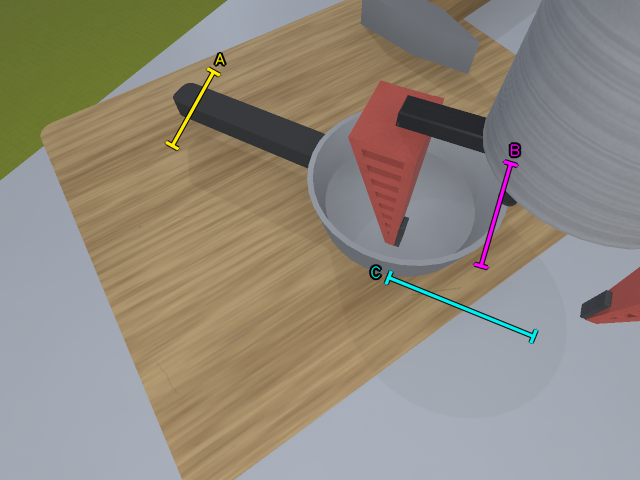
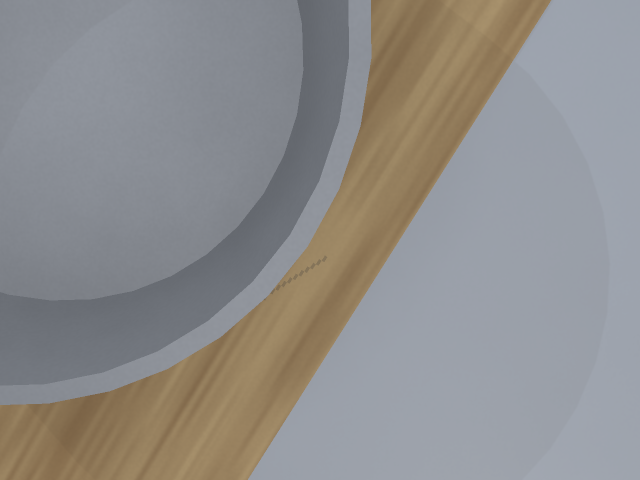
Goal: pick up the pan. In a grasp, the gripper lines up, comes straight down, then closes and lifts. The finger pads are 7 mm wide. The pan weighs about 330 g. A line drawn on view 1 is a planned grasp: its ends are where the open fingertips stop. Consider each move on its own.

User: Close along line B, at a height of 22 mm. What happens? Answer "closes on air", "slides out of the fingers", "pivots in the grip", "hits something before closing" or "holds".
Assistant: slides out of the fingers

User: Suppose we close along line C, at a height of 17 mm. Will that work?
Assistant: No

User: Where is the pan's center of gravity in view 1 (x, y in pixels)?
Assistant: (384, 188)
